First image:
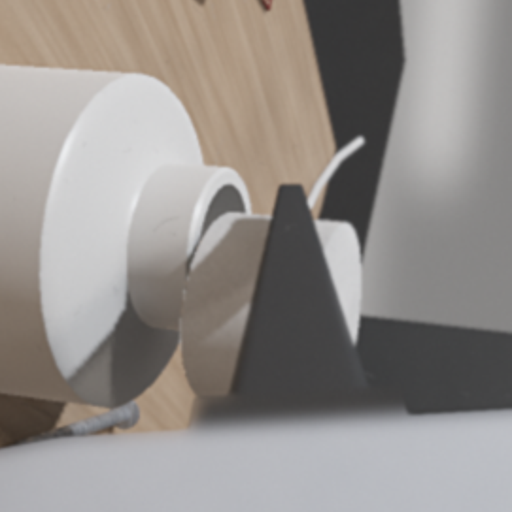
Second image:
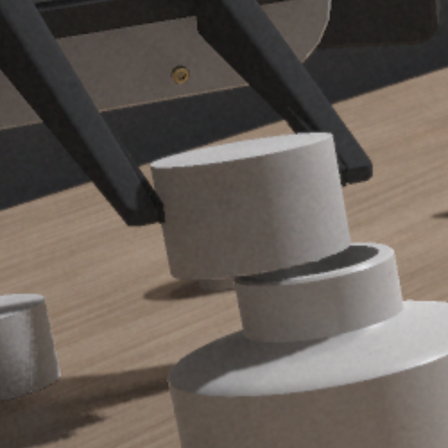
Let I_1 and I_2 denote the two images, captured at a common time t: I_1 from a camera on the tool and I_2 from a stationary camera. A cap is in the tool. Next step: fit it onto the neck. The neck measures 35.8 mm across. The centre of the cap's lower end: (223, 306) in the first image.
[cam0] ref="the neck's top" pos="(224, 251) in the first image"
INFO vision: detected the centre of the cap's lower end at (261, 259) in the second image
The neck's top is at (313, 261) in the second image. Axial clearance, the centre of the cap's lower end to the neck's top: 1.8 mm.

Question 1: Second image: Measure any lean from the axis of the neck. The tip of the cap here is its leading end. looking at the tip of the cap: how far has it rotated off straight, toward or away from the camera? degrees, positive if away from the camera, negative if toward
-2°

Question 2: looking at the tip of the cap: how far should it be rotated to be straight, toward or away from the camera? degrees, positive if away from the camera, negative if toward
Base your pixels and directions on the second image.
+2°

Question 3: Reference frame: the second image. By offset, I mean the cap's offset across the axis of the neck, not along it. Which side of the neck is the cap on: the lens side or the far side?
the far side

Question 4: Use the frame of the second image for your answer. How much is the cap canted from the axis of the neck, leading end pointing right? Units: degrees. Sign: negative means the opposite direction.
0

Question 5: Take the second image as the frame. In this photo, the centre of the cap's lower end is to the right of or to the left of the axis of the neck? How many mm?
Left, 11.1 mm

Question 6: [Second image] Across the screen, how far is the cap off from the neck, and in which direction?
11.1 mm to the left
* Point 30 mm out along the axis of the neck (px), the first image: (361, 265)
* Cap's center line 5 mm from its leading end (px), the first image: (245, 309)
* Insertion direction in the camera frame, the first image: [-0.98, -0.10, 0.17]
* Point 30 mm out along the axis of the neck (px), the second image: (289, 128)
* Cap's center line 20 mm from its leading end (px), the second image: (245, 170)
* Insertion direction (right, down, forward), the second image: [0.15, 0.96, 0.23]
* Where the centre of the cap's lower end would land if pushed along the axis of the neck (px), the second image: (262, 267)
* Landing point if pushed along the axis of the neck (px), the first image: (215, 306)

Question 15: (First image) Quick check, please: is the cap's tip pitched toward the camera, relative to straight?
No

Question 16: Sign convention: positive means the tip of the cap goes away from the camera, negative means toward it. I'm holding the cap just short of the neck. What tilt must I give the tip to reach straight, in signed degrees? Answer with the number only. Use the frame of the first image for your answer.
-2
